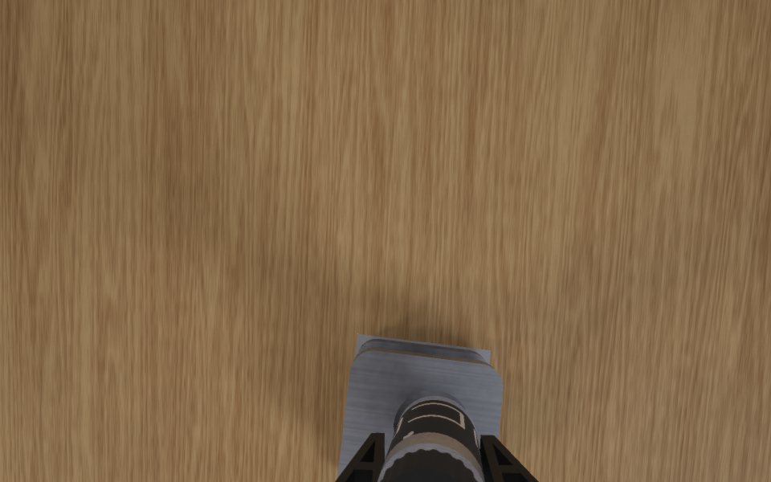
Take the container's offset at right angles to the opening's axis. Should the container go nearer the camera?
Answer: No
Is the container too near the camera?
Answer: Yes
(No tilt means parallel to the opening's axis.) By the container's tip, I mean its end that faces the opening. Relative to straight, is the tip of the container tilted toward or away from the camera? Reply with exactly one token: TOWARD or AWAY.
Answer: AWAY
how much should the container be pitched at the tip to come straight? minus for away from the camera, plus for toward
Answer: +1.9°
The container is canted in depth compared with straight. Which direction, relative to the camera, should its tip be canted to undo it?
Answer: Toward the camera
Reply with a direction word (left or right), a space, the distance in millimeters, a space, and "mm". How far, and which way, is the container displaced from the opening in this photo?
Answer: right 1 mm
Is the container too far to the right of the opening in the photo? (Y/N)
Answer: Y
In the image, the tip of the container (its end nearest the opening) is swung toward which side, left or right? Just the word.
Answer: right
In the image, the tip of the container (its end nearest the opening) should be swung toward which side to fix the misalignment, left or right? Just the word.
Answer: left
